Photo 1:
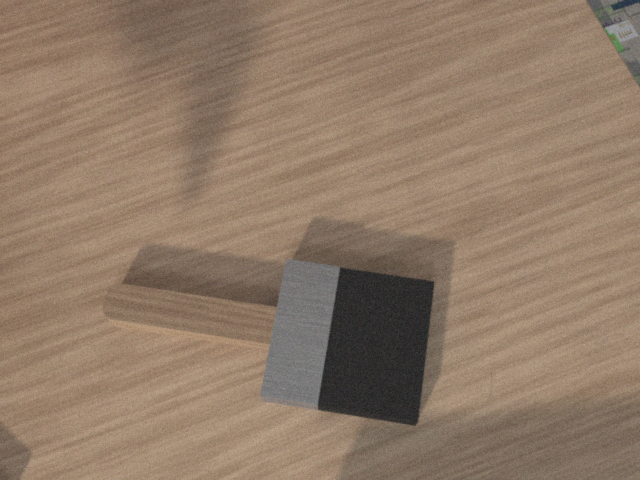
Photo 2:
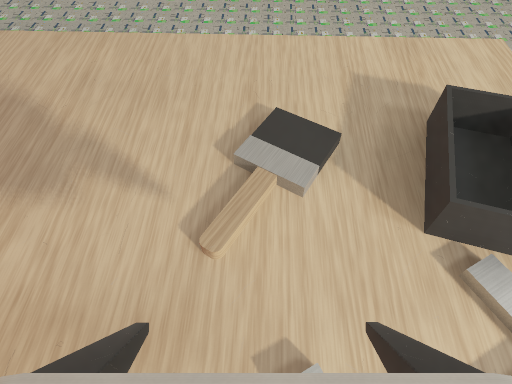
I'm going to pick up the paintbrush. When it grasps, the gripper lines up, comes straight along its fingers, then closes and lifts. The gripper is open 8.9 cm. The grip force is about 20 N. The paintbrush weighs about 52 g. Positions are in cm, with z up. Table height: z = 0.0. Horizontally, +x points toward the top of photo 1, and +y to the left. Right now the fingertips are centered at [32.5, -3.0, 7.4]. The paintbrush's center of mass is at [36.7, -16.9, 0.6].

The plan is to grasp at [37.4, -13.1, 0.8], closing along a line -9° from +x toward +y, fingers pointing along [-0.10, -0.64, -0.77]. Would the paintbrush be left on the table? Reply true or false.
false

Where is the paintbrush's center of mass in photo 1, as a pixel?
[299, 332]
